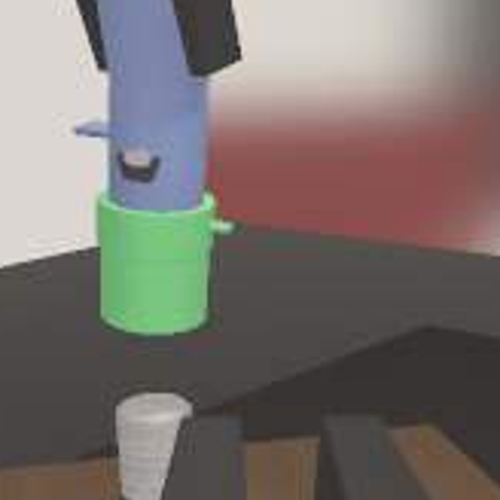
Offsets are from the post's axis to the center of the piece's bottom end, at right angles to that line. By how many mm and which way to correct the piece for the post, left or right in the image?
1.8 mm left
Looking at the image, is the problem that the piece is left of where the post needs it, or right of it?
It's right of it.
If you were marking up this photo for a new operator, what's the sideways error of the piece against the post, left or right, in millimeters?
Right, 1.8 mm
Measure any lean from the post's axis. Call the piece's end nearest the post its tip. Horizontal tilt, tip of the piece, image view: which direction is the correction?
Right
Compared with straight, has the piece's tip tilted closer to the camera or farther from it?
Farther from the camera.
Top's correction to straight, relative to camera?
7° away from the camera.
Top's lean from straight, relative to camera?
7° toward the camera.
